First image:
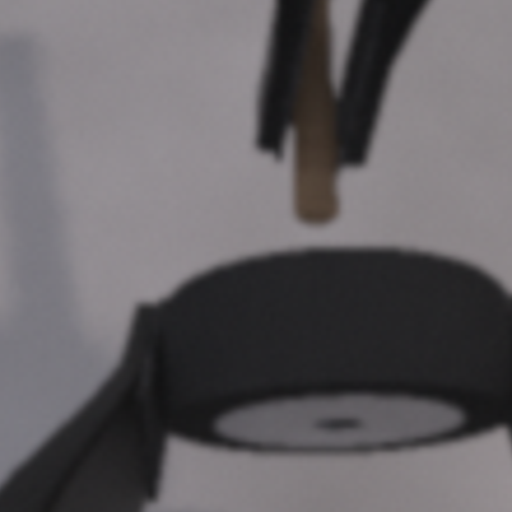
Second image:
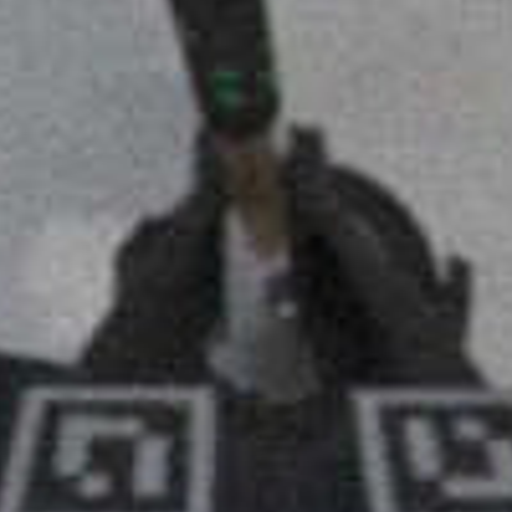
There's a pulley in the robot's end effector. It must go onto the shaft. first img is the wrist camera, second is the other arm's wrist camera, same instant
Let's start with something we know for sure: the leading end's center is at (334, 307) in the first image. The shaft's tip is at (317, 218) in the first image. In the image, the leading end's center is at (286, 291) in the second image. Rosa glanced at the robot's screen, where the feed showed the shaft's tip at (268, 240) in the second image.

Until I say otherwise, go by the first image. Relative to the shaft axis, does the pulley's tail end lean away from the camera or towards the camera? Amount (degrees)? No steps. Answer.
0 degrees

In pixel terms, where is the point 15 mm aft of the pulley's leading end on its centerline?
(338, 406)

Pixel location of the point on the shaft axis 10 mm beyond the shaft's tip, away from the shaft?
(319, 280)

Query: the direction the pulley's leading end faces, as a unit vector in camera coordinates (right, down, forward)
[-0.03, -0.96, 0.27]

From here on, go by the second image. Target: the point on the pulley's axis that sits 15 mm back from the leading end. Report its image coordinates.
(291, 320)

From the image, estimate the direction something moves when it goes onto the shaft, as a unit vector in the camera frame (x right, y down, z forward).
[-0.12, -0.43, -0.89]

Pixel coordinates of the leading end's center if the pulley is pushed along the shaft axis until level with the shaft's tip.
(279, 257)

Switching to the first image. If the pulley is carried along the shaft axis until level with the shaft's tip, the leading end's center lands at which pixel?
(330, 212)
